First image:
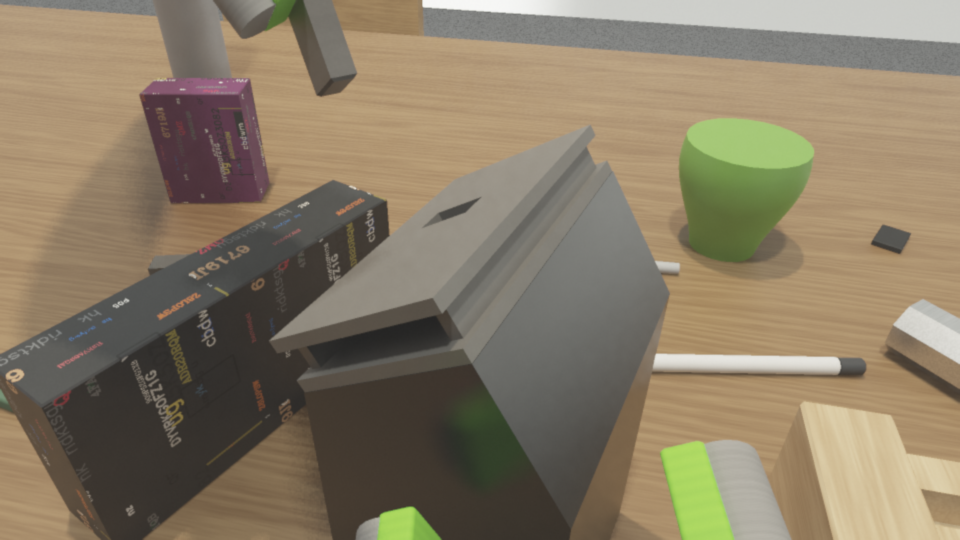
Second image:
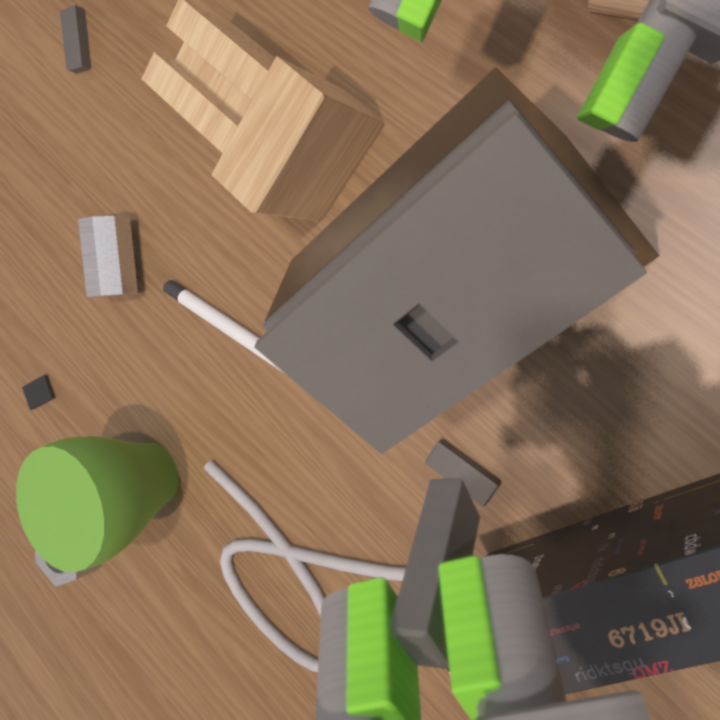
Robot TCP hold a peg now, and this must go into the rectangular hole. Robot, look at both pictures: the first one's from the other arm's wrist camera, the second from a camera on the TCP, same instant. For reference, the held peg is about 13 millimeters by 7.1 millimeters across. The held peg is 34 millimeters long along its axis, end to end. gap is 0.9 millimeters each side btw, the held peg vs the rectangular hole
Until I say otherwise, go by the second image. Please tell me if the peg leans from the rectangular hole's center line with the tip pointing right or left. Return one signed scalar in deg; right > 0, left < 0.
+12.3
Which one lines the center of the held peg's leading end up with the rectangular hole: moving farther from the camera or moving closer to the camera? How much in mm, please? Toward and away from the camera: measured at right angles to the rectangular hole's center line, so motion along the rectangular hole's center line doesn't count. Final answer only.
Closer, 17 mm
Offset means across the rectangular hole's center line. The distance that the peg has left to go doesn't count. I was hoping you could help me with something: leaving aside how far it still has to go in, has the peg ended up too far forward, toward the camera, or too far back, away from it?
back
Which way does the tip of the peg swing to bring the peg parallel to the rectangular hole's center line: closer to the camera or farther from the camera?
Farther
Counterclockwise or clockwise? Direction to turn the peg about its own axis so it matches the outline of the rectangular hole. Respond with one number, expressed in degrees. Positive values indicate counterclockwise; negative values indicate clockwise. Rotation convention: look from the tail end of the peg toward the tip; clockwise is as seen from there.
+23.4
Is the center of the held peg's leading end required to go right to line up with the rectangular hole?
No
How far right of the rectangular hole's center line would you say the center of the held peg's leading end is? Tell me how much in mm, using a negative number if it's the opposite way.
+7
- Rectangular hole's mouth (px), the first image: [451, 212]
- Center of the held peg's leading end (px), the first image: [337, 87]
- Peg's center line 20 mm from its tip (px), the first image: [310, 10]
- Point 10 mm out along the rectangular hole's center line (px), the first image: [431, 177]
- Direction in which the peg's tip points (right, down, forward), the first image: [0.32, 0.94, 0.09]
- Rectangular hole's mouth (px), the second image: [425, 333]
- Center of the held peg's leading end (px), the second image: [456, 495]
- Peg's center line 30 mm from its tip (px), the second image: [424, 629]
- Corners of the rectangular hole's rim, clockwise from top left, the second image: [392, 324], [419, 303], [458, 341], [432, 361]
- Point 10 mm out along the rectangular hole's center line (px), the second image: [425, 354]
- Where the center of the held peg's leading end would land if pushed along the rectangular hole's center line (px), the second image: [452, 388]
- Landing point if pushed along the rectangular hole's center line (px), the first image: [414, 219]
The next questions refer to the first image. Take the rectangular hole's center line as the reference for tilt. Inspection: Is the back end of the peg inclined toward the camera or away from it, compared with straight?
The back end is inclined 11.9° away from the camera.
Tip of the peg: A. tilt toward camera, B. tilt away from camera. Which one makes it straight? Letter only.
B
